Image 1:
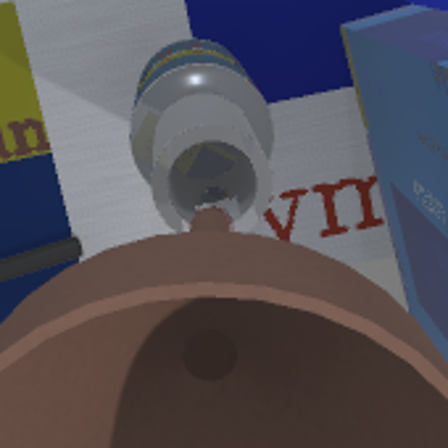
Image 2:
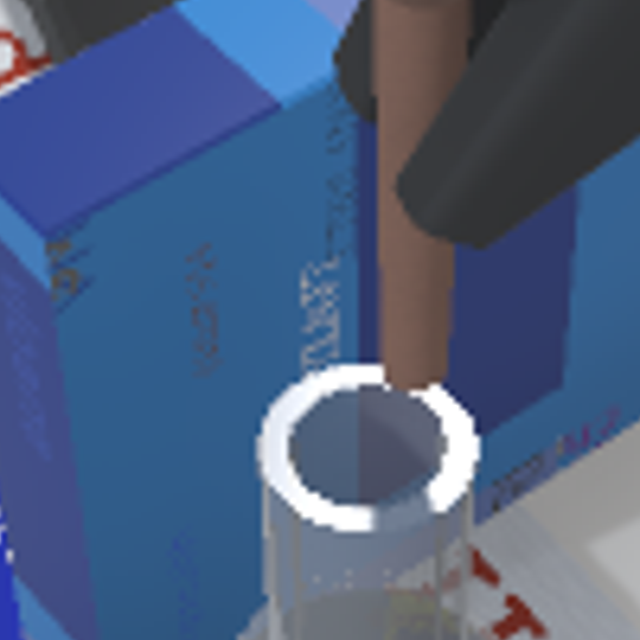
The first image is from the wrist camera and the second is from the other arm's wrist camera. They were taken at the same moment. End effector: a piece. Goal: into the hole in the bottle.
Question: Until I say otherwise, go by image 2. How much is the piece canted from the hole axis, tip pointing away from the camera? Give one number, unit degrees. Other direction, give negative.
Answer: 3
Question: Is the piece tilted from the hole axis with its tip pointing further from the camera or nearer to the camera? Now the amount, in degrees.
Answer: Further, 3°
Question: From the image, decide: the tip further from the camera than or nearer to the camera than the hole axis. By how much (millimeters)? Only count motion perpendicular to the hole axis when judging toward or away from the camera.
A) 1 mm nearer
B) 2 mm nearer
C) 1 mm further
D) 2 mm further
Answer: C
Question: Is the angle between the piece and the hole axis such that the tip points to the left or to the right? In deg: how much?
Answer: 0°
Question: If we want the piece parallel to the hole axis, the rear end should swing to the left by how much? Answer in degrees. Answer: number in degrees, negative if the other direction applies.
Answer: 0
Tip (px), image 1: (209,227)
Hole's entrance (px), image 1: (212,184)
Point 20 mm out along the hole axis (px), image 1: (220,224)
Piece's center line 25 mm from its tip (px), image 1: (209,289)
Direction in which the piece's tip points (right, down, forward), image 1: [0.00, -0.21, 0.98]
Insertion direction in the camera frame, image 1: [-0.05, -0.23, 0.97]
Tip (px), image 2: (414,366)
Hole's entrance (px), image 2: (367,445)
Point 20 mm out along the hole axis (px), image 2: (367,280)
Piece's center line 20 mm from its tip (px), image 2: (418,199)
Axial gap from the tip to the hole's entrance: 9 mm
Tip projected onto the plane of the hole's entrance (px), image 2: (413,438)
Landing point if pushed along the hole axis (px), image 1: (206,209)
